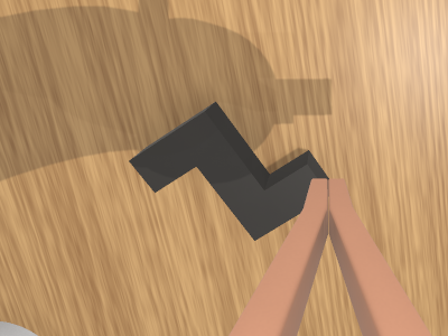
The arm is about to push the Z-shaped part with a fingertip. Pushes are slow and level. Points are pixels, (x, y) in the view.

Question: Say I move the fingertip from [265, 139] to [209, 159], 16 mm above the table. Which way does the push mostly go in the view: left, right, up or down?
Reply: left

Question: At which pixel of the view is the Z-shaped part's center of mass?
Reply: [235, 170]

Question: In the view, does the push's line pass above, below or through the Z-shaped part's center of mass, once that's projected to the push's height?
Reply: Above it

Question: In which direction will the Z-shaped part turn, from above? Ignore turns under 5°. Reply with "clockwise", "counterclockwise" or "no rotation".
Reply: counterclockwise
